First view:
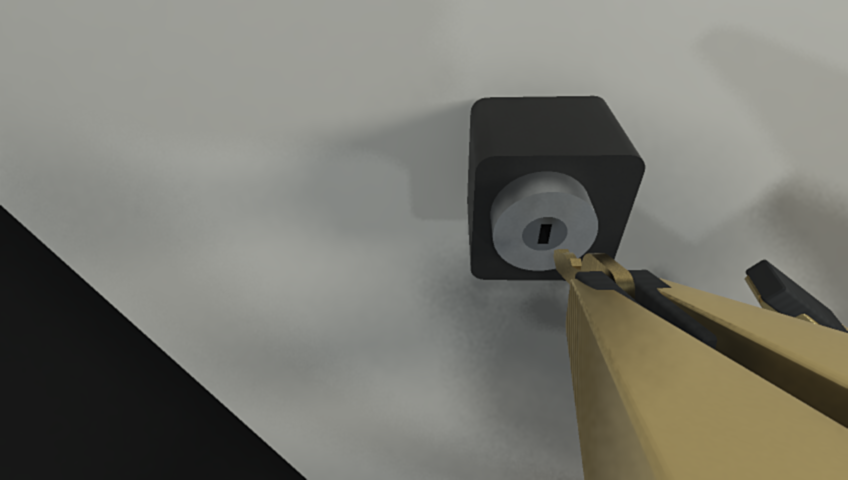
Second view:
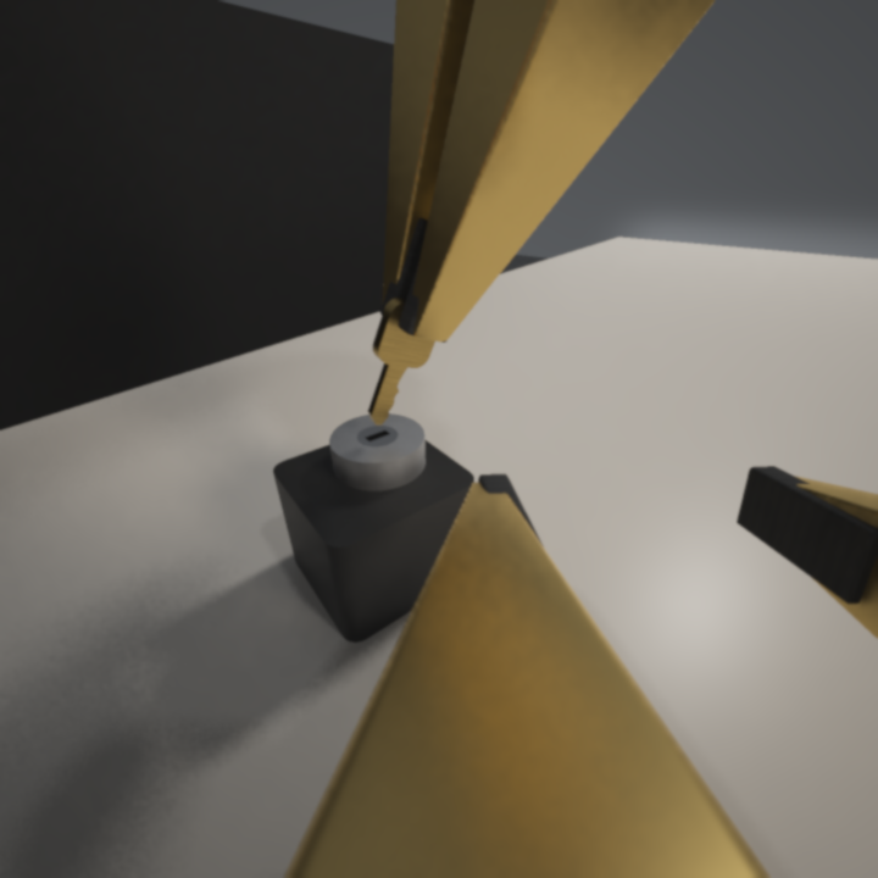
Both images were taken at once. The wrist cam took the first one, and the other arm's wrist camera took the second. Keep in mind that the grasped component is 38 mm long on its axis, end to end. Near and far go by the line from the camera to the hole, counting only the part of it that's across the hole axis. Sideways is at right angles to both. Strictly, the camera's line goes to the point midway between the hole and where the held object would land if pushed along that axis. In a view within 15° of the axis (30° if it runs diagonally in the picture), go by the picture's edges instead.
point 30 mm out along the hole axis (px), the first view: (564, 312)
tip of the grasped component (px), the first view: (558, 253)
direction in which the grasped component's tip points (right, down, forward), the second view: [-0.36, 0.85, 0.38]
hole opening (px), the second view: (377, 435)
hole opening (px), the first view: (544, 234)
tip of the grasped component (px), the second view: (376, 422)

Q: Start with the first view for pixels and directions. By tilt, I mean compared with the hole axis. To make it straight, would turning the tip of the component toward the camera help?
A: Yes

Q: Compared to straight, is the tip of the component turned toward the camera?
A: No
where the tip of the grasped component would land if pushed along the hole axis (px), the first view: (554, 238)
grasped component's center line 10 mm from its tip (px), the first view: (571, 266)
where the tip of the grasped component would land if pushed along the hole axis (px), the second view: (378, 441)

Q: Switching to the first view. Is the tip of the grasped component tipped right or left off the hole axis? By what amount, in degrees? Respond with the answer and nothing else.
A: left, 13°

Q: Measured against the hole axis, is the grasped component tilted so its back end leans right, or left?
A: right
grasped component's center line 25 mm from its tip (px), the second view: (403, 347)
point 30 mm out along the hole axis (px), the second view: (369, 347)

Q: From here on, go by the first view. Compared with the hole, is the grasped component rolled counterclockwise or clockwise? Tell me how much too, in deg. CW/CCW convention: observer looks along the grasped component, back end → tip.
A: clockwise, 2°

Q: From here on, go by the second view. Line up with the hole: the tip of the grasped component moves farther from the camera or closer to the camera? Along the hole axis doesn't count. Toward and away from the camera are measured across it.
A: farther

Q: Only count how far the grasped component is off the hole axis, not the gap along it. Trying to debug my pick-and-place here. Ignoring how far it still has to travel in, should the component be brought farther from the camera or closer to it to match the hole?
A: Farther
